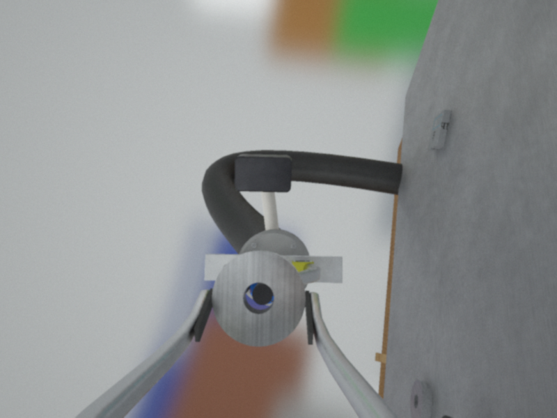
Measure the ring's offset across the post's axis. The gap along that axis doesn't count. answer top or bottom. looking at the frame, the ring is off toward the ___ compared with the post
top
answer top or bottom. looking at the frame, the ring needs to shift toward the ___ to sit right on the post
bottom
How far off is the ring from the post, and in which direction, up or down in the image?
1.5 mm up
